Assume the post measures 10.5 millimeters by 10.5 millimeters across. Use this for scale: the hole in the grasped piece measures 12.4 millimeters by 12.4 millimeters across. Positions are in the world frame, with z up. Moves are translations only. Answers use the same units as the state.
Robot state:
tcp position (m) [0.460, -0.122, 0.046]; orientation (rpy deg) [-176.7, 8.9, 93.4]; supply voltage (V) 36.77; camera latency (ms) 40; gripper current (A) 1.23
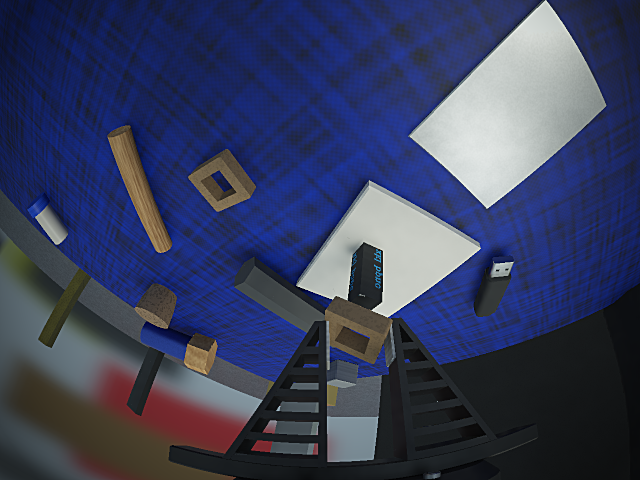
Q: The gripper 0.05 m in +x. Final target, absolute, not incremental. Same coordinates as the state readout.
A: [0.510, -0.122, 0.046]
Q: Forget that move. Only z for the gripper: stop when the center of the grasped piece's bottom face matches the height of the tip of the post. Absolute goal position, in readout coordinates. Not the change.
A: [0.460, -0.122, 0.034]
